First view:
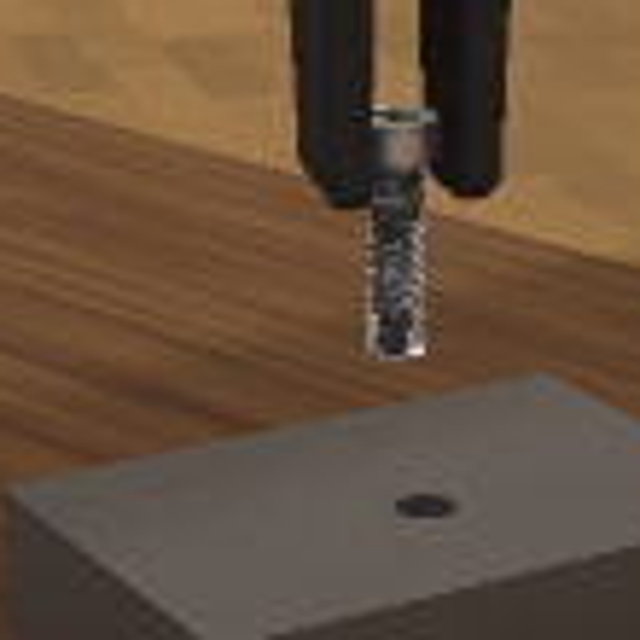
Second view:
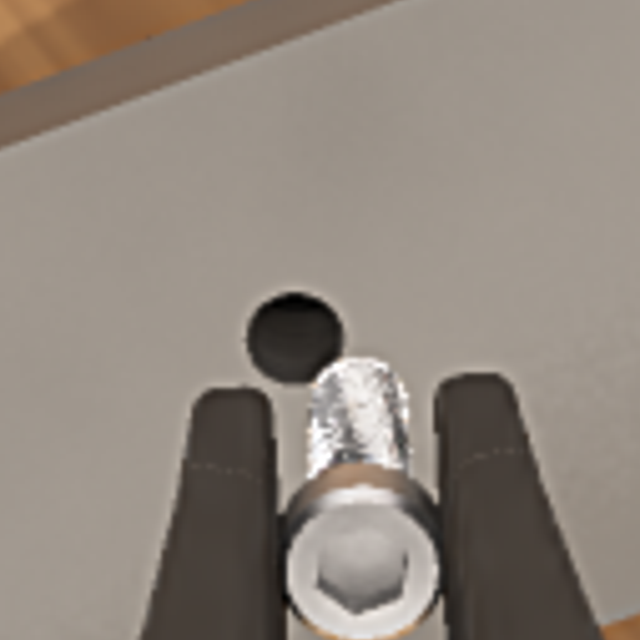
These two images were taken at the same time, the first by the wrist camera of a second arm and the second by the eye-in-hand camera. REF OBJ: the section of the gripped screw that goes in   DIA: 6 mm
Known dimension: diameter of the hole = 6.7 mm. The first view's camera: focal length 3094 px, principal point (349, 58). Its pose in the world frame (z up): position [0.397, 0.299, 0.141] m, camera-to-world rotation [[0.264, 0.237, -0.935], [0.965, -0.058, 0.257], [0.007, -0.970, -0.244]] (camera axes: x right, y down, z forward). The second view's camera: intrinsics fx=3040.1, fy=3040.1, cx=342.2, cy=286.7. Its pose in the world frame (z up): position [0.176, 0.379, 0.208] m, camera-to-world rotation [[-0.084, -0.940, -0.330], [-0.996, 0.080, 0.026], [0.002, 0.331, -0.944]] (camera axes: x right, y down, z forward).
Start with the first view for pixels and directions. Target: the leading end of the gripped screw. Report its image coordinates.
(394, 349)

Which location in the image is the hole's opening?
(425, 506)

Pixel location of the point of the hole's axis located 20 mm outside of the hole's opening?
(428, 326)

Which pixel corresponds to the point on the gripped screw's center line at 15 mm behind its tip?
(395, 209)

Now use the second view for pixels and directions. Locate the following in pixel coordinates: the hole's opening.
(295, 339)

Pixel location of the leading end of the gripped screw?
(358, 401)

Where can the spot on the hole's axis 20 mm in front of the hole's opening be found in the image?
(291, 453)

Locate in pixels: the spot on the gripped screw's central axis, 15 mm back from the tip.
(360, 497)

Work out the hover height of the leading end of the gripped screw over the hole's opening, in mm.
18.6

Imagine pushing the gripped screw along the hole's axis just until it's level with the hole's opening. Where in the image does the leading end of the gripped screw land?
(356, 299)

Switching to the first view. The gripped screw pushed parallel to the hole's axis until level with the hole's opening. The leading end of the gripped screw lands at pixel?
(392, 519)

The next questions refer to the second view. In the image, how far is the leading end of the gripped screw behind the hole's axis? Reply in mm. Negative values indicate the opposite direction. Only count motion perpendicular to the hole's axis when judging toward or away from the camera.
-2.9

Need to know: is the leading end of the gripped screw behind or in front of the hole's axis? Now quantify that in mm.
2.9 mm in front
